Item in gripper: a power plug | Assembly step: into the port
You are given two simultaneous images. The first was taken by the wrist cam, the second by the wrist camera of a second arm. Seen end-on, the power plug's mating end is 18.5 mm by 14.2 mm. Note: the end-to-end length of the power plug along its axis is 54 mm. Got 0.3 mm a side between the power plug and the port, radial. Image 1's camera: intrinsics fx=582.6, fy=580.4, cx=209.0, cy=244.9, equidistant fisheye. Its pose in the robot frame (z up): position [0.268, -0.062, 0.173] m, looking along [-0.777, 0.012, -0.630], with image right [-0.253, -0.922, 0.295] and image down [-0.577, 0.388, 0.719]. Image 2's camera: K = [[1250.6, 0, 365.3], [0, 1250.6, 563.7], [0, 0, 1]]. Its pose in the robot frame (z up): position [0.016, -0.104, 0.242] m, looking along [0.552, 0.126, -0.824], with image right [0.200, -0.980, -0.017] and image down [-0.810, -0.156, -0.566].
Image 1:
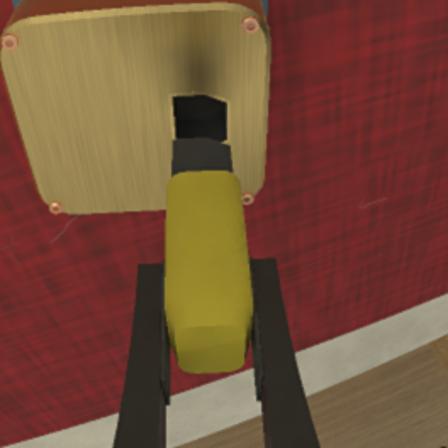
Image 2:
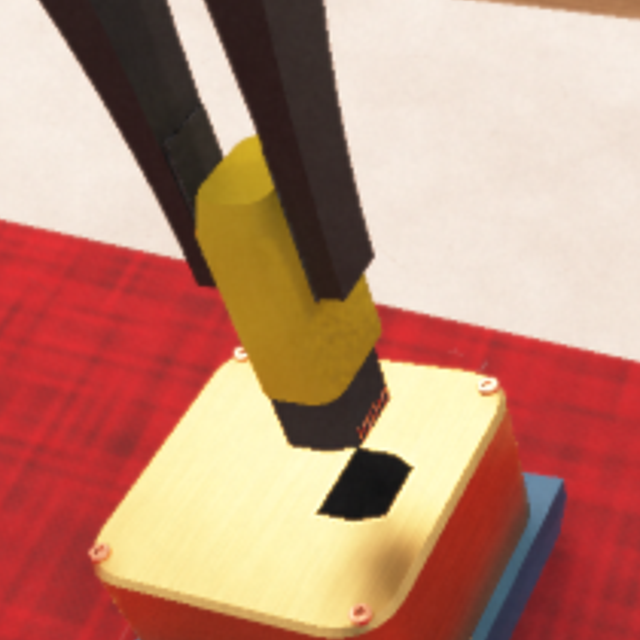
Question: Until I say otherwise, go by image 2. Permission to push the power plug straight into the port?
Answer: Yes. It's lined up and straight, so slide it straight in.
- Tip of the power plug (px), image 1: (202, 165)
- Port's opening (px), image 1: (200, 122)
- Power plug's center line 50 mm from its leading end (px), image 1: (210, 333)
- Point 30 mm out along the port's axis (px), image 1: (203, 197)
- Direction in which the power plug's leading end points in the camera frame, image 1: [-0.04, -0.76, 0.65]
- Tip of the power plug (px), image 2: (343, 418)
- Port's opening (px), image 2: (367, 485)
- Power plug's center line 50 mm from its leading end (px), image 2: (260, 190)
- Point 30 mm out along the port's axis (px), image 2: (326, 372)
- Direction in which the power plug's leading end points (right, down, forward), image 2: [0.25, 0.63, 0.73]
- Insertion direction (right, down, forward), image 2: [0.25, 0.64, 0.73]
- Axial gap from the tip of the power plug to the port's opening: 18.4 mm
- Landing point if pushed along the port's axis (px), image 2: (368, 485)
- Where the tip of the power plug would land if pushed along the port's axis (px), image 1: (200, 122)
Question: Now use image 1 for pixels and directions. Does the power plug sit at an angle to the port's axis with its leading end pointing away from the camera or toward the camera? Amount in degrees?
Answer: 0°
